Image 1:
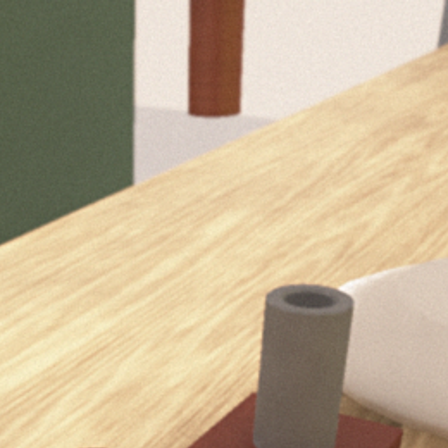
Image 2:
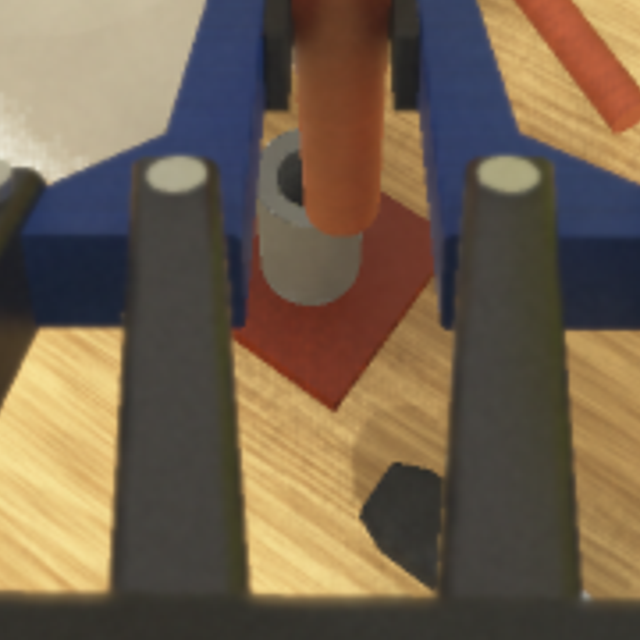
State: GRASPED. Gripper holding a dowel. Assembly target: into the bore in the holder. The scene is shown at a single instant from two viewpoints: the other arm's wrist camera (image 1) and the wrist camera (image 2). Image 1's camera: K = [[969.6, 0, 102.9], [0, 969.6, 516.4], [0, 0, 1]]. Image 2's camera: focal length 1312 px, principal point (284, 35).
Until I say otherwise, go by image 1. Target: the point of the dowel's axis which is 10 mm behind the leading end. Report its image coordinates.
(215, 56)
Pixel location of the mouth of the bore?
(309, 298)
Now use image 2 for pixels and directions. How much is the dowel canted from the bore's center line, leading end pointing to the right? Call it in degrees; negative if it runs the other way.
1
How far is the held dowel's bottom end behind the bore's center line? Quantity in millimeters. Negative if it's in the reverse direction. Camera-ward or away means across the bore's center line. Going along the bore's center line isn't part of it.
-24
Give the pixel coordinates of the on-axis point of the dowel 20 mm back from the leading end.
(341, 135)
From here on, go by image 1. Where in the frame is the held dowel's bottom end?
(214, 113)
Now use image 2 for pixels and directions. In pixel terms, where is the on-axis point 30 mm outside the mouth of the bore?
(309, 85)
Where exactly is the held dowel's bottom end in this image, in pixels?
(341, 202)
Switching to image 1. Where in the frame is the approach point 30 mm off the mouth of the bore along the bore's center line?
(325, 155)
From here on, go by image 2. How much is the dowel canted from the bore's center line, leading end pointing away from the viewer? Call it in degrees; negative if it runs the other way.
1
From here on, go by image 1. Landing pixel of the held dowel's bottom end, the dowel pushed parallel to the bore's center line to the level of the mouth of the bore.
(204, 308)
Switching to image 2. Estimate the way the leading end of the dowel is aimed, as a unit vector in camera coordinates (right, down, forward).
[0.04, 0.52, 0.85]
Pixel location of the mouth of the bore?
(309, 175)
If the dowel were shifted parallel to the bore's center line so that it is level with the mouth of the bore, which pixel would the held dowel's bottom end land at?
(337, 308)
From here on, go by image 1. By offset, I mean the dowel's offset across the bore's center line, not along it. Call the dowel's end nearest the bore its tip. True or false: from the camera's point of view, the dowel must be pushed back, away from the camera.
True
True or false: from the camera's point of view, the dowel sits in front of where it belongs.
True
